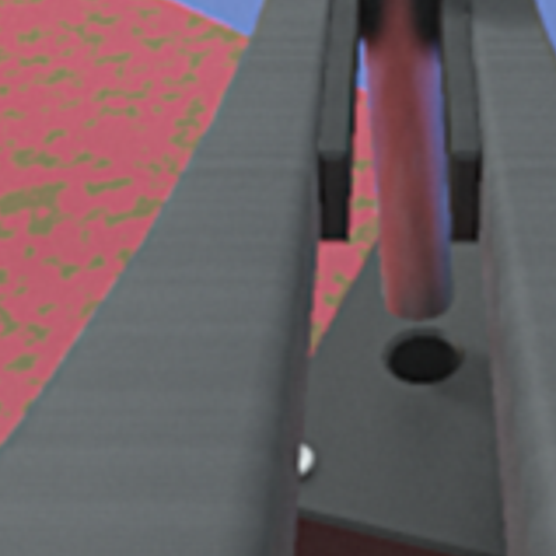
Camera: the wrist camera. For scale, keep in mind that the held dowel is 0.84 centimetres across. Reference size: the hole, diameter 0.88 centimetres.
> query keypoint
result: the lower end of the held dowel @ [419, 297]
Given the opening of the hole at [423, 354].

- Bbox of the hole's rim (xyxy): [387, 330, 458, 380]
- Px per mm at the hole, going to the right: 8.1
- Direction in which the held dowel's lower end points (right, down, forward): [0.06, 0.89, 0.45]
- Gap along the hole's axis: 9.0 mm
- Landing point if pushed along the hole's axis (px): [422, 355]

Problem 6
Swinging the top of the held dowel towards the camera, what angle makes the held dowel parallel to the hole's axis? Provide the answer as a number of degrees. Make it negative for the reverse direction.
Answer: 0

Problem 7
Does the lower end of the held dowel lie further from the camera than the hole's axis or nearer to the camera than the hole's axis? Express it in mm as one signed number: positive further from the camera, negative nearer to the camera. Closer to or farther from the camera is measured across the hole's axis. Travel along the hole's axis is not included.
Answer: 0.0
